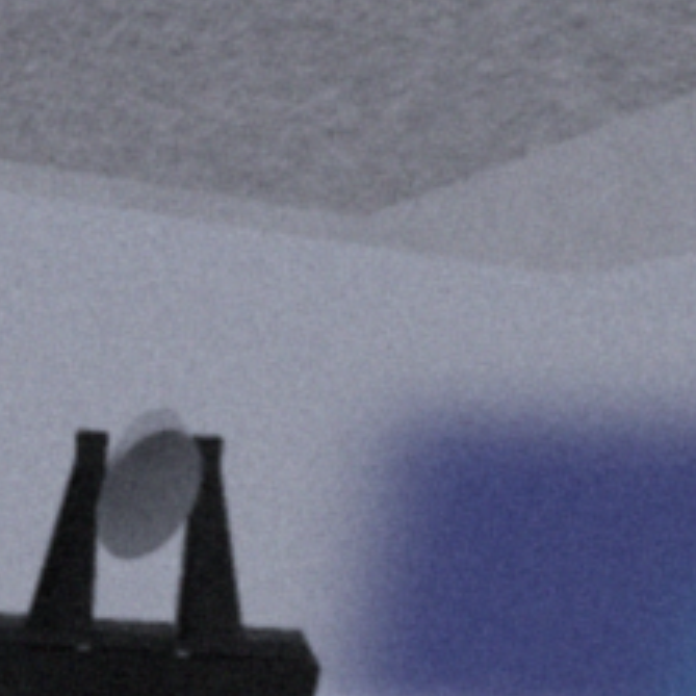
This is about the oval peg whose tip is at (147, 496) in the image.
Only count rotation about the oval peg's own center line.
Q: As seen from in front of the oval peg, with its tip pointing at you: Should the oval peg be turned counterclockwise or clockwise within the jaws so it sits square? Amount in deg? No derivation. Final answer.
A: counterclockwise, 30°
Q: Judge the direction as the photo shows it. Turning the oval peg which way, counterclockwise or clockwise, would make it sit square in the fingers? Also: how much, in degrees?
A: counterclockwise, 30°
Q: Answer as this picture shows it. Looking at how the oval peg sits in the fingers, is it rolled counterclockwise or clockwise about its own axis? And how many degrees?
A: clockwise, 30°
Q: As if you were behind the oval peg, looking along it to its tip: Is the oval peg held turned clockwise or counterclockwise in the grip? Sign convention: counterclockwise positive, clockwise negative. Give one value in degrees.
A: 30
